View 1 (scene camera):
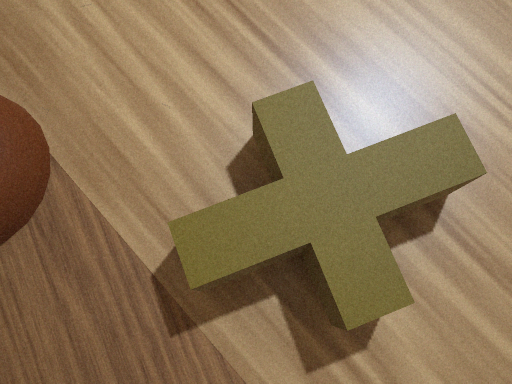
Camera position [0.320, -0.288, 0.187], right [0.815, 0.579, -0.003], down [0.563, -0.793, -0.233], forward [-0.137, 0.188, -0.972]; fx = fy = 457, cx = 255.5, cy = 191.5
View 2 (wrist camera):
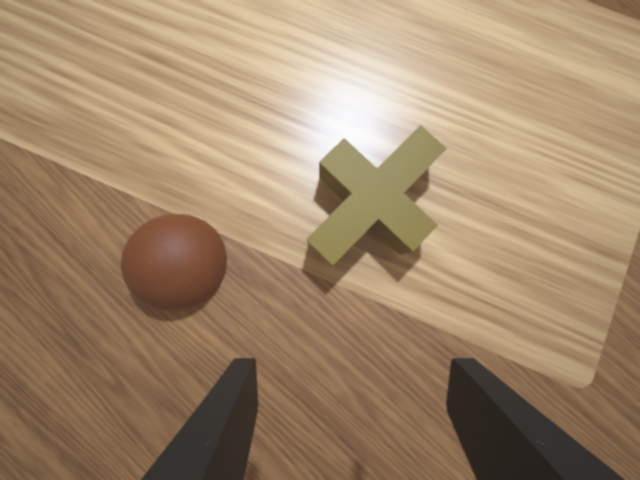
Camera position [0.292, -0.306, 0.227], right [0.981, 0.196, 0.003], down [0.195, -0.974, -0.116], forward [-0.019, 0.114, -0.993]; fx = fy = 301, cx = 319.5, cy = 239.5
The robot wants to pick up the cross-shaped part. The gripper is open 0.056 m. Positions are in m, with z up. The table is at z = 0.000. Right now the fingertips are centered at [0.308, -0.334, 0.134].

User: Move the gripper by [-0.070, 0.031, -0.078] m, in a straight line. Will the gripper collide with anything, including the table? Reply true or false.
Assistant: false

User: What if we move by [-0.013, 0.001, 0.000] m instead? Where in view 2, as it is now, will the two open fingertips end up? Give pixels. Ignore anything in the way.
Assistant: [213, 370] and [403, 370]

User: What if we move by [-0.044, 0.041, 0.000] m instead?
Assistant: [148, 217] and [328, 217]

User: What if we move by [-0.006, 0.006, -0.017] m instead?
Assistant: [254, 344] and [413, 344]

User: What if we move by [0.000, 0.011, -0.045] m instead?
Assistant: [283, 322] and [408, 322]

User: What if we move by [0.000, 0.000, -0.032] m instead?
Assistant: [273, 354] and [413, 354]

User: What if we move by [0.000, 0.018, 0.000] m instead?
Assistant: [270, 321] and [457, 321]
